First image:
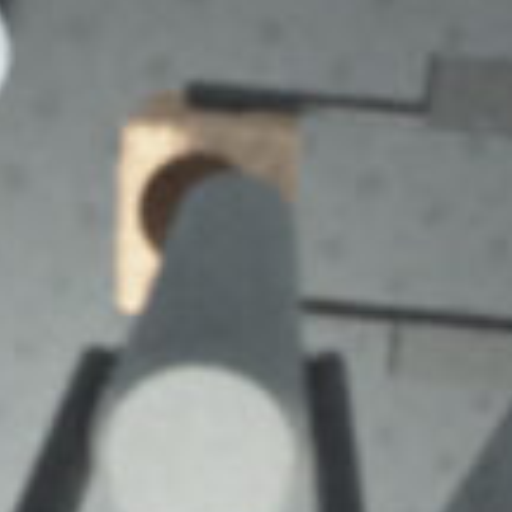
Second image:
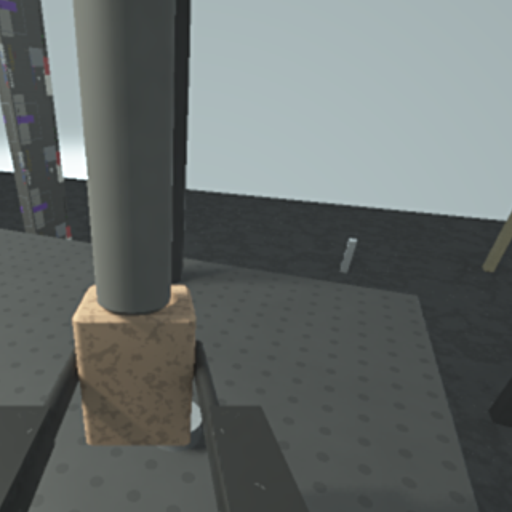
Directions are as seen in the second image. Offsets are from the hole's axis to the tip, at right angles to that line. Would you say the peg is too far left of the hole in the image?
Yes
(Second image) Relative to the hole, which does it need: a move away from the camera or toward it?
away
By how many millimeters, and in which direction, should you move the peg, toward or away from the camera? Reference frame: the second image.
8.5 mm away from the camera
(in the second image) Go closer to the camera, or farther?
Farther.
